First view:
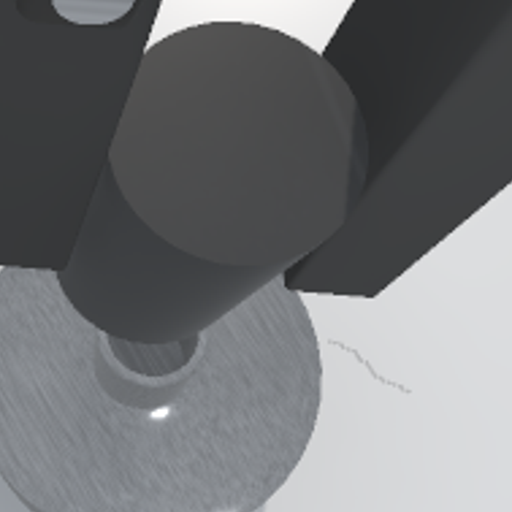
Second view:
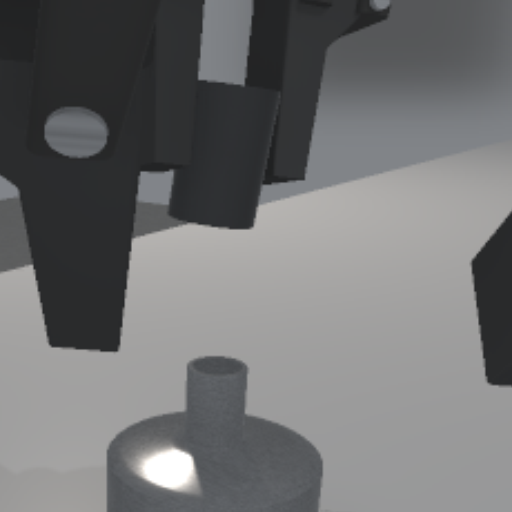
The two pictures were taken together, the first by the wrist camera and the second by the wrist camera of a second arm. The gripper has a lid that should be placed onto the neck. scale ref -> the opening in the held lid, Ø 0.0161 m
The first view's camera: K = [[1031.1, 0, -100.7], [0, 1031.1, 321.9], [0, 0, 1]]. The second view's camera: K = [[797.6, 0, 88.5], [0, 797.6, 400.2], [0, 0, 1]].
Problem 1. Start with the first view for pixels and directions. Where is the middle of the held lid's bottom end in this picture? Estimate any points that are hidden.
(147, 250)

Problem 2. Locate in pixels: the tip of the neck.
(152, 332)

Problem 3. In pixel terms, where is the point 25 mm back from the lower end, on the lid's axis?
(221, 159)

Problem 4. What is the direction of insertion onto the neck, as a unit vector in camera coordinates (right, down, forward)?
[0.15, 0.24, 0.96]

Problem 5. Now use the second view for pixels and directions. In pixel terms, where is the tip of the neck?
(217, 365)

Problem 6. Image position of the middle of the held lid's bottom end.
(210, 220)

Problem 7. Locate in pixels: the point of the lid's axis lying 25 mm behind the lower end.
(231, 104)

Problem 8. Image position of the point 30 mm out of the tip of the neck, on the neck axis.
(223, 244)

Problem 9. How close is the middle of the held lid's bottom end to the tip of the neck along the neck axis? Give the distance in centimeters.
3.6 cm

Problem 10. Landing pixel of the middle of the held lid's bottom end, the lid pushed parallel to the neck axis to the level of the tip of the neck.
(203, 367)

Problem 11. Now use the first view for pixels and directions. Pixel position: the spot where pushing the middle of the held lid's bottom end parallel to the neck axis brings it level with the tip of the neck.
(125, 330)

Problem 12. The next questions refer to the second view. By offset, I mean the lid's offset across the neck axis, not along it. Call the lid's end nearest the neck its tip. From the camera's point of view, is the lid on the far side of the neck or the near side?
The near side

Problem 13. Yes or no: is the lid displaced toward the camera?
Yes

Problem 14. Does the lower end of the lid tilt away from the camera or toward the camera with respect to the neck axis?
Toward

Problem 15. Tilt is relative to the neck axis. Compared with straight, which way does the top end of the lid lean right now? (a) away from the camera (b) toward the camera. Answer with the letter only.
a

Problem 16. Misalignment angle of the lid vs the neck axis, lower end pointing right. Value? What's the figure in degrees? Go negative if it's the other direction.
-8

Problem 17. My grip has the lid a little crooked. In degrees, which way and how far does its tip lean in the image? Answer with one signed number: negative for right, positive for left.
8°

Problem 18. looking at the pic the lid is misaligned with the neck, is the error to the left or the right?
to the left

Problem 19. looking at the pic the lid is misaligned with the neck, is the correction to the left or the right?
to the right
